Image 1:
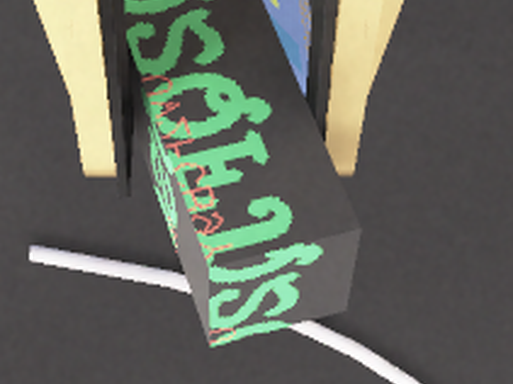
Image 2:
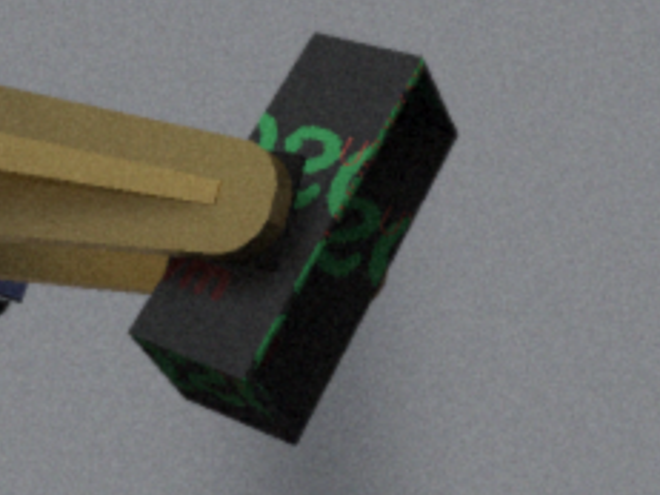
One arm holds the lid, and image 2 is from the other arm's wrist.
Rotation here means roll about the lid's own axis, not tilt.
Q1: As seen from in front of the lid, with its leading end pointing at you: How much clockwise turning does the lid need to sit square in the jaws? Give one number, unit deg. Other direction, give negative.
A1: -17
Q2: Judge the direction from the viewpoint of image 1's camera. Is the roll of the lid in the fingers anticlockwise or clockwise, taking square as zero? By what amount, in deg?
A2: anticlockwise, 17°
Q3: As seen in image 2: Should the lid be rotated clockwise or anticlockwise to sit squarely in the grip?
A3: anticlockwise
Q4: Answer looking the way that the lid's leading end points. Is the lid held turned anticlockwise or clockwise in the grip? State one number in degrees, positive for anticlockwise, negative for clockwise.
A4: +17
